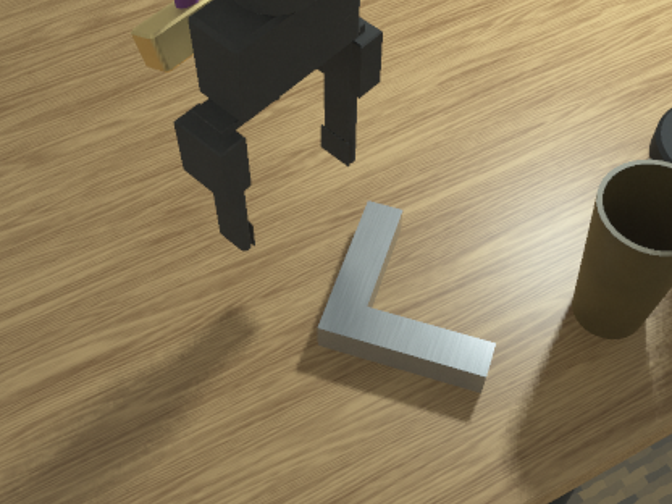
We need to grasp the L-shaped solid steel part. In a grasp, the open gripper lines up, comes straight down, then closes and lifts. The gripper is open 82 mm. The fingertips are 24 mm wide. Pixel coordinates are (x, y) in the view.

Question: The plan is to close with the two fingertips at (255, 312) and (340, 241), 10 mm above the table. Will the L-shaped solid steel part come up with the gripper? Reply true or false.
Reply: false
